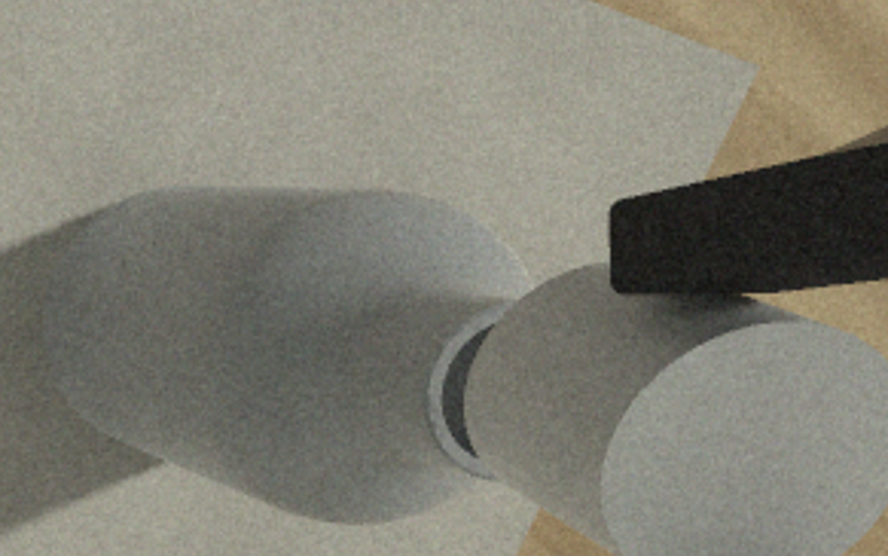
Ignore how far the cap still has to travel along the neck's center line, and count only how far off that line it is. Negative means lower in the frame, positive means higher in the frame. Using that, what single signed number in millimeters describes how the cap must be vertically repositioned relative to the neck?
-2.6 mm
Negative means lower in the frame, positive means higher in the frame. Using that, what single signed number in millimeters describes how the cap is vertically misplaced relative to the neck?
+2.6 mm
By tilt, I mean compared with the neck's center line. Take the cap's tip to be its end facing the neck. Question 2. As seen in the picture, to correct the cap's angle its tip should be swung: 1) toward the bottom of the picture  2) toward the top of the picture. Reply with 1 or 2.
1
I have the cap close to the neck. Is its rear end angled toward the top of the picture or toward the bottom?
Bottom
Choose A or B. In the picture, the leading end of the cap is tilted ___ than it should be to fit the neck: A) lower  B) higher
B
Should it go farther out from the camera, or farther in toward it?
Farther out from the camera, 4.5 mm.
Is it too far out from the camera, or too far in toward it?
Too far in toward the camera, 4.5 mm.
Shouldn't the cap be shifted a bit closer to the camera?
No
